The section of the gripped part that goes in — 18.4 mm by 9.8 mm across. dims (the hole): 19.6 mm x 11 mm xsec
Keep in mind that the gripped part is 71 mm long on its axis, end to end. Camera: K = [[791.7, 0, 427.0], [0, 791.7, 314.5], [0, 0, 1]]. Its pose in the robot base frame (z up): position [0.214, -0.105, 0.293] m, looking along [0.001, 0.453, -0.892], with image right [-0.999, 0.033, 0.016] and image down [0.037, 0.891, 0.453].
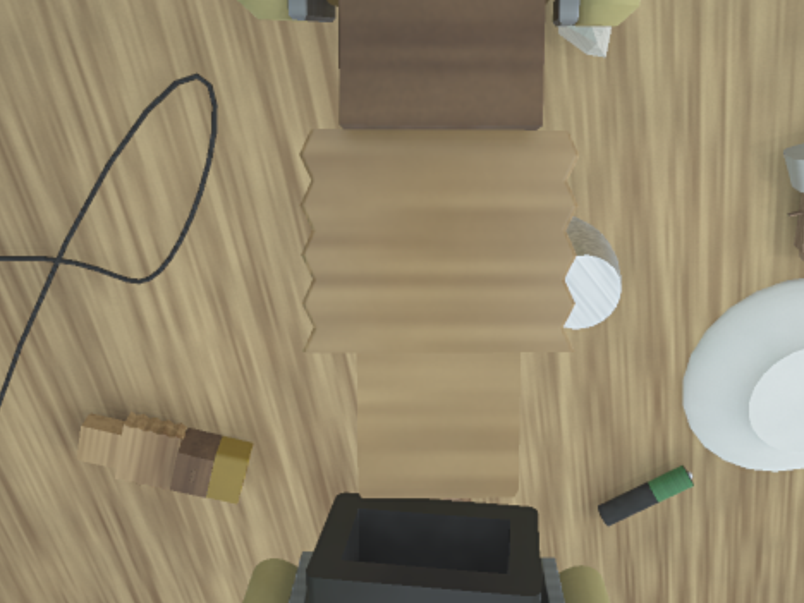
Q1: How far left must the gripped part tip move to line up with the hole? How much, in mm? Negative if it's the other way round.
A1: 1

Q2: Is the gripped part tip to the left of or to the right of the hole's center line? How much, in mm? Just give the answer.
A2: right, 1 mm

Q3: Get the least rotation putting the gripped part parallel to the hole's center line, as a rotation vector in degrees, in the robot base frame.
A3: [-11, 1, -1]

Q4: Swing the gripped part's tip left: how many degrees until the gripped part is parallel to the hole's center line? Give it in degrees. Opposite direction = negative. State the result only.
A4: 1

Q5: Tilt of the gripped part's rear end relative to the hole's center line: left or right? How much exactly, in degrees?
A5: left, 1°

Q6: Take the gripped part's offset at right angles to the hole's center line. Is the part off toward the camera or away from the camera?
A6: away from the camera

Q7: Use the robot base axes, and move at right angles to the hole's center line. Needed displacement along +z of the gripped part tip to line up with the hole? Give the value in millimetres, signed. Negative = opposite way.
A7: 1

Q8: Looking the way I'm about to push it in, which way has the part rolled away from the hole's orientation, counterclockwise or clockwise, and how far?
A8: Counterclockwise, 7°.

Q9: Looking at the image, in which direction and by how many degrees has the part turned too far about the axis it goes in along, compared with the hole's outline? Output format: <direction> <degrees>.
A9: counterclockwise 7

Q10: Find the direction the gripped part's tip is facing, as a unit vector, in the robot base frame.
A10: [0.04, 0.94, 0.33]

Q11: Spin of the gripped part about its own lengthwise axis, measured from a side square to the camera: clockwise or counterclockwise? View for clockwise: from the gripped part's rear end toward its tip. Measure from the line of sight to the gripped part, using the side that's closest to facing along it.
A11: counterclockwise

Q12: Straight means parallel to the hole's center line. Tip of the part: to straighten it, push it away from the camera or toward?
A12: Away

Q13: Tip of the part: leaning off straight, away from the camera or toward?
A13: Toward

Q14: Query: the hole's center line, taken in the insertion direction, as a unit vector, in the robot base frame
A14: [0.06, 0.99, 0.14]
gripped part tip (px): x=436, y=484
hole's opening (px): x=429, y=539
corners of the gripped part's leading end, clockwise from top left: x=366, y=471, x=504, y=471, x=514, y=497, x=362, y=498
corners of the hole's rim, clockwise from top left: x=358, y=508, x=510, y=520, x=509, y=574, x=340, y=560
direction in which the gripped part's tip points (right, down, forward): [0.00, 0.99, 0.13]
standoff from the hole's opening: 7 mm
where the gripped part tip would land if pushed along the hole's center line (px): x=435, y=532
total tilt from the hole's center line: 11°
